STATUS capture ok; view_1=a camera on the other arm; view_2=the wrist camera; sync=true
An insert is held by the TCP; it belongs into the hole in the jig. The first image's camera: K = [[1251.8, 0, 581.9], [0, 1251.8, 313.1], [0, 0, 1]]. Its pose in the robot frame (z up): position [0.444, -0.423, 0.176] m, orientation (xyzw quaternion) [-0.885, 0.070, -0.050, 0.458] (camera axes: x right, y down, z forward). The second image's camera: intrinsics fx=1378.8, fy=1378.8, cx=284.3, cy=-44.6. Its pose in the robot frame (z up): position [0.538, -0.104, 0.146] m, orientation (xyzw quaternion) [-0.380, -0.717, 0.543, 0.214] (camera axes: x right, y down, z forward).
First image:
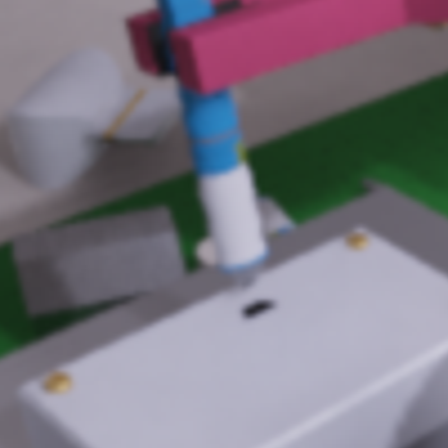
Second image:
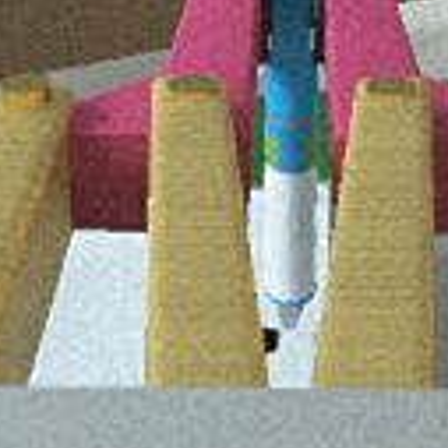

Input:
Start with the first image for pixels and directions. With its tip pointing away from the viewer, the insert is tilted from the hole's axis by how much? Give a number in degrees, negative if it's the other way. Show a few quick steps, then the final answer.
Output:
Tip at (248, 285)
50 mm back along its center line: (191, 36)
If it were straight, that would be at (210, 43)
The difference has a component of 10.3 px away from the viewer
At about 2.25 px/mm, that's 10.3 / 2.25 = 4.6 mm
Its top leans asin(4.6 / 50) = 5° that way, so its tip points toward the viewer
Answer: -5

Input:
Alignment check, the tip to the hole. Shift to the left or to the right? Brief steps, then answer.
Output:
Tip at (248, 285), hole at (256, 308)
Gap along the axis ≈ 2.9 mm
Pushed straight in, it lands at (249, 298)
Its miss has a component of 5.3 px to the left
Scale that way ≈ 5.3 px/mm
Offset = 5.3 / 5.3 = 1.0 mm
Answer: Right

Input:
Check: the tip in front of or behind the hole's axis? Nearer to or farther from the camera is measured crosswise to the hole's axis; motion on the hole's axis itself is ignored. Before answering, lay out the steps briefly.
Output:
The first image: tip at (248, 285), hole at (256, 308)
The second image: tip at (290, 324), hole at (264, 340)
Let g be the gap along the axis, d the offset away from the first image's camera, and s the offset to the right in the first image
s ≈ -1.0 mm
In the first image it looks 4.6 mm out along the axis: 0.83 g + 0.56 d = 4.6
In the second image it looks 1.6 mm out along the axis: 0.83 g - 0.33 d - 0.45 s = 1.6
Solving: g = 2.9 mm, d = 3.9 mm
Answer: Behind

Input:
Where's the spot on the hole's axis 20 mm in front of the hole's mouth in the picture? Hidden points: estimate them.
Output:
(243, 219)

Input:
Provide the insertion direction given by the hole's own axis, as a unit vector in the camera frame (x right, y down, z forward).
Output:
[-0.02, 0.82, 0.57]

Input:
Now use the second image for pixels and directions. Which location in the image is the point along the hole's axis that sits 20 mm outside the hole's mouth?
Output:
(248, 212)

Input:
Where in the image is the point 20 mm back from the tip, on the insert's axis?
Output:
(291, 193)

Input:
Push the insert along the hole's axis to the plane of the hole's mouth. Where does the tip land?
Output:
(292, 343)

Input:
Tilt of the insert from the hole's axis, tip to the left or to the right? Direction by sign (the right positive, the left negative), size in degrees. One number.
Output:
-6

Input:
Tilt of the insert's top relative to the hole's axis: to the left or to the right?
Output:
Right

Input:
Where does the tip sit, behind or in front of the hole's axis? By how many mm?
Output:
1.5 mm in front
